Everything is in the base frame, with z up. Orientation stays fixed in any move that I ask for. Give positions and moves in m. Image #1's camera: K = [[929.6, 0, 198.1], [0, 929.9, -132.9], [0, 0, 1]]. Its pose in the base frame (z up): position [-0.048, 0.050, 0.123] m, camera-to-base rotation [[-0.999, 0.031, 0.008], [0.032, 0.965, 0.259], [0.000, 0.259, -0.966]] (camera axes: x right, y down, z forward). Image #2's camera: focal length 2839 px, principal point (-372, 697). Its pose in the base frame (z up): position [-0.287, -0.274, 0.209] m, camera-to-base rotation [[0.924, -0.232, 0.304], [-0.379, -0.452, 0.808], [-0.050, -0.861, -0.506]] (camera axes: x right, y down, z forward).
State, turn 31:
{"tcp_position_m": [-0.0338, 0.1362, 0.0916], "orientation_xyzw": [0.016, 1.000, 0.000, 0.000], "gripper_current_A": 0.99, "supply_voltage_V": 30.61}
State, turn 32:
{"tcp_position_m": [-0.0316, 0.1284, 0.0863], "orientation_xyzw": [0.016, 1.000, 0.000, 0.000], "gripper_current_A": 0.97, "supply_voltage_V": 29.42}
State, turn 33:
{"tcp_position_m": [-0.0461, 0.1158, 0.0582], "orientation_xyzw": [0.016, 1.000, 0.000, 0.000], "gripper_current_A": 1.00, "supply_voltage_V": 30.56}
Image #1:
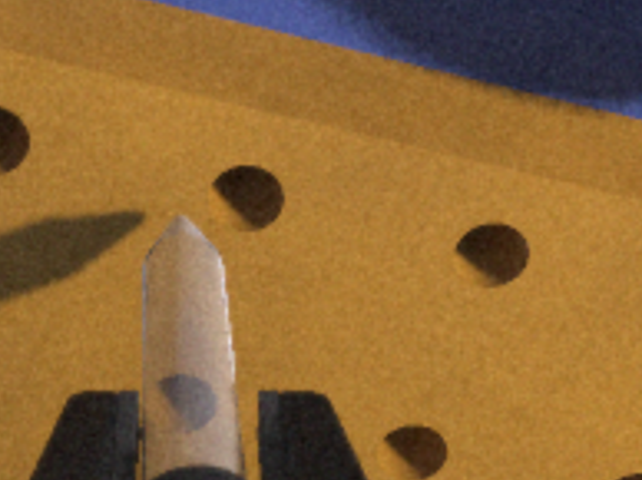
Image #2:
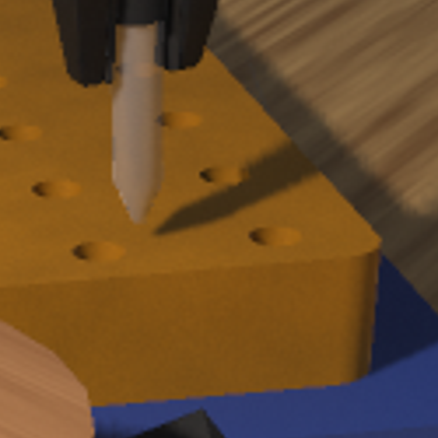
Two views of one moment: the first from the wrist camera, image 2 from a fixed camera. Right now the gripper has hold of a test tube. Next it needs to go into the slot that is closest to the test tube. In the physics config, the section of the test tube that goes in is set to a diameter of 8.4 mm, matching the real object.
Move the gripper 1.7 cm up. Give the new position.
[-0.0461, 0.1158, 0.0752]
